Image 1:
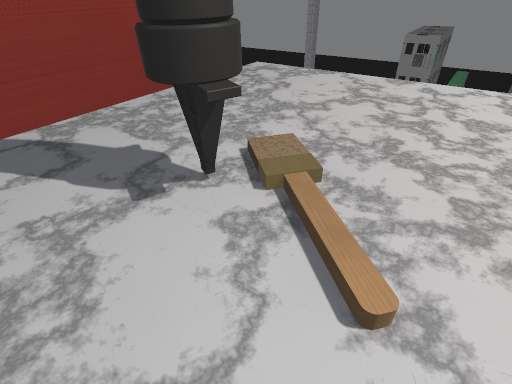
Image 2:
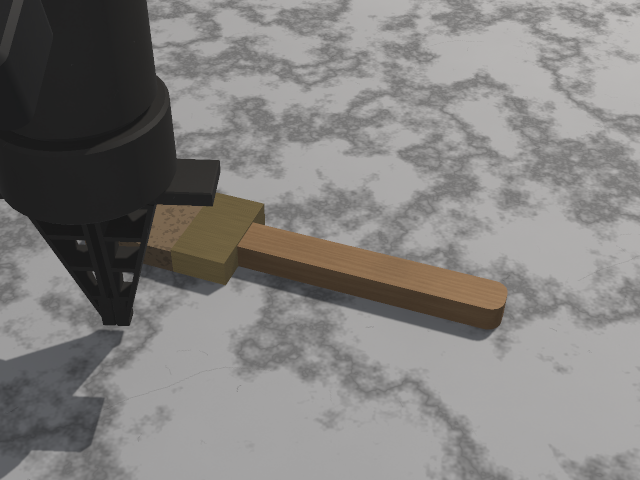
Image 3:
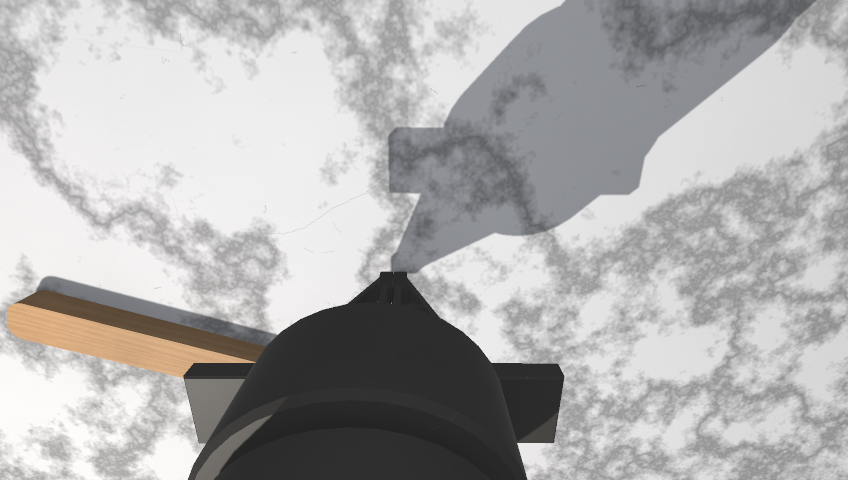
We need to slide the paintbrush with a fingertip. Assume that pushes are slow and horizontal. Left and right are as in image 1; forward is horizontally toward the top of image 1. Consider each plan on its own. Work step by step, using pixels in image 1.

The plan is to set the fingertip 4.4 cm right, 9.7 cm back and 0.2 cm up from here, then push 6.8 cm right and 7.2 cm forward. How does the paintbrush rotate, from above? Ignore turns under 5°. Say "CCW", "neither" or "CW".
Center of mass: [296, 182]
Path: [265, 259] to [355, 183]
Looking along the push, its line passes 3.5 cm right of the center of mass.
Pushing on the right turns it counterclockwise.
Answer: CCW

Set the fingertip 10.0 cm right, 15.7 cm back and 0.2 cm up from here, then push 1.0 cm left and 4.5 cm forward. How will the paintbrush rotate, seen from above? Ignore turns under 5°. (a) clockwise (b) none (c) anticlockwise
Center of mass: [296, 182]
Path: [424, 381] to [359, 279]
The line of the push goes through the center of mass.
That leaves almost no lever to turn it.
Answer: b
